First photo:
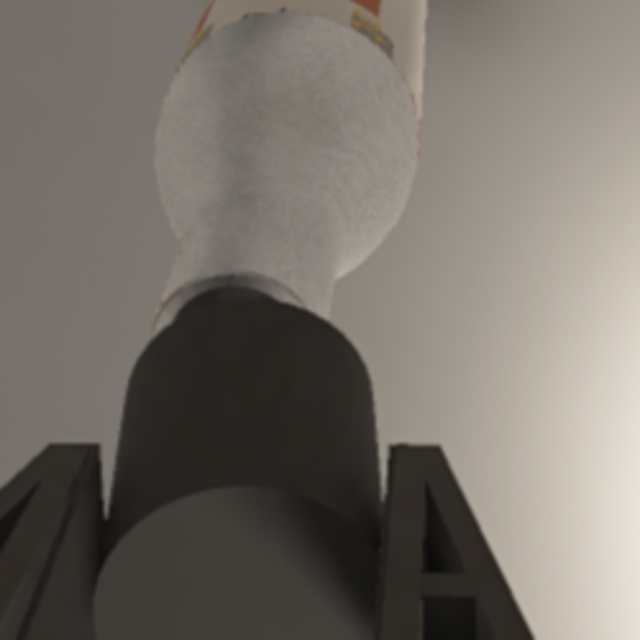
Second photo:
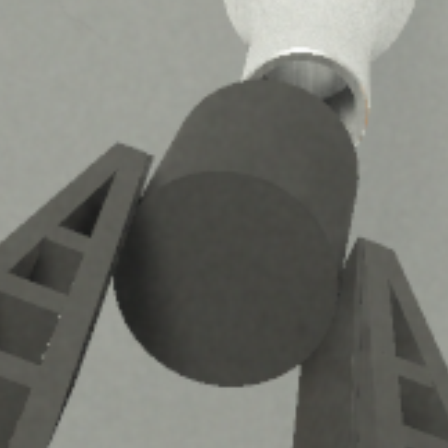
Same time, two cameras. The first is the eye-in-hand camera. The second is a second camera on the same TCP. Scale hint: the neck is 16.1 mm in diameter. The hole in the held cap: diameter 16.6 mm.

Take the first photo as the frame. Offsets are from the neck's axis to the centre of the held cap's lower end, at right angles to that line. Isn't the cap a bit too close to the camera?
Yes

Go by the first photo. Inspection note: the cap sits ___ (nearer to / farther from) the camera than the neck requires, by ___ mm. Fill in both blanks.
Nearer to, 3 mm

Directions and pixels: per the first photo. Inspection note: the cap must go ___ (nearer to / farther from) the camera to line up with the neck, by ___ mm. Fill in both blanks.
Farther from, 3 mm

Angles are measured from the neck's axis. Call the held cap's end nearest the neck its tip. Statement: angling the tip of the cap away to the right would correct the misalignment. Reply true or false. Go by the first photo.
true

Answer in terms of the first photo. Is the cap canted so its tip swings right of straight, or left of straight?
Left

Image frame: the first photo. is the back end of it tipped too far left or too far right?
right

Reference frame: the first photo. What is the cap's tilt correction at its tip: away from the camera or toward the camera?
The tip needs 2.3° away from the camera.

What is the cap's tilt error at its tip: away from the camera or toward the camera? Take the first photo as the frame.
The tip is off by 2.3° toward the camera.

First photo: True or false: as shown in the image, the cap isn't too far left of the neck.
True

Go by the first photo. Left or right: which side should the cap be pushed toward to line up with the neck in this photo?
left
